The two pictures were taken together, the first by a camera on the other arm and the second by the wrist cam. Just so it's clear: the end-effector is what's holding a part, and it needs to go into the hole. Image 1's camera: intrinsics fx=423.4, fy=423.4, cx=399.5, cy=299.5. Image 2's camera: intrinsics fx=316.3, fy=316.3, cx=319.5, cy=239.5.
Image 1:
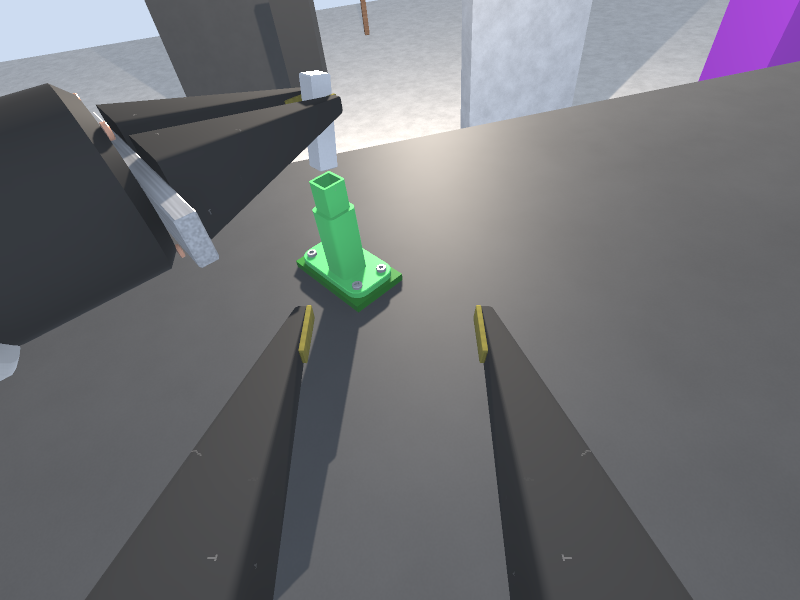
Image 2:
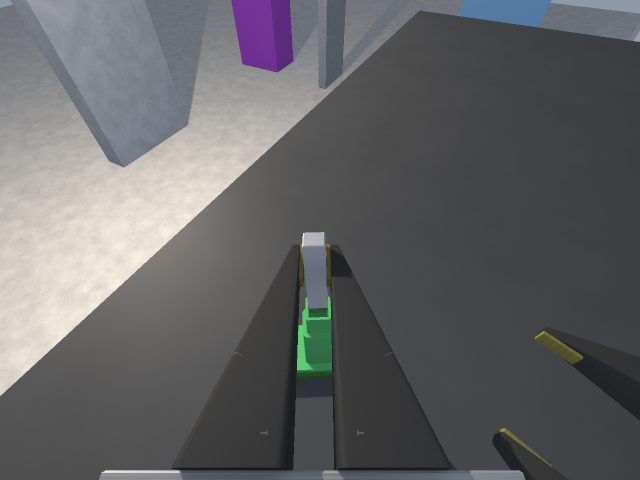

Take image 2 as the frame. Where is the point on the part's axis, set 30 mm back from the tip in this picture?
(314, 252)
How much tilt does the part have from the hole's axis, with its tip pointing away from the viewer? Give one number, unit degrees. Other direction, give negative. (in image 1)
-6.9
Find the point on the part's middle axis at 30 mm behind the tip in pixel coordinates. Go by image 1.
(316, 92)
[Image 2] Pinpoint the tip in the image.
(318, 301)
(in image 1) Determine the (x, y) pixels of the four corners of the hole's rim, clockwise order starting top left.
(312, 181), (328, 172), (341, 179), (324, 188)
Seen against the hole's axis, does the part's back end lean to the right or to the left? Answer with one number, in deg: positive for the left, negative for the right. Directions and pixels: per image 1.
-7.6
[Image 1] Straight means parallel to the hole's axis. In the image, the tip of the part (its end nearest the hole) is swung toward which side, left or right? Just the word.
left
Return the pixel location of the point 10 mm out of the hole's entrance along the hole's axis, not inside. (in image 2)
(318, 297)
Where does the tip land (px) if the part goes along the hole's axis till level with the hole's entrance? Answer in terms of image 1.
(326, 180)
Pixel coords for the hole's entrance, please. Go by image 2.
(318, 308)
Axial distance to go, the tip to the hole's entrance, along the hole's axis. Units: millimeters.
6.4 mm
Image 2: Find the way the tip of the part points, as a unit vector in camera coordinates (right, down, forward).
[0.04, 0.76, 0.64]
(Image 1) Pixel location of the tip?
(323, 167)
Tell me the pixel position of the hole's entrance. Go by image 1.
(326, 180)
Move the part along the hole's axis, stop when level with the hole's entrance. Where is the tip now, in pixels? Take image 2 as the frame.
(318, 307)
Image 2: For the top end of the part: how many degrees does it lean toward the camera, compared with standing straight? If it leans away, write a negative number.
-10.0°
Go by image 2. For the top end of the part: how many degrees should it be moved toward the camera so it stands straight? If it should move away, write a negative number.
+10.0°
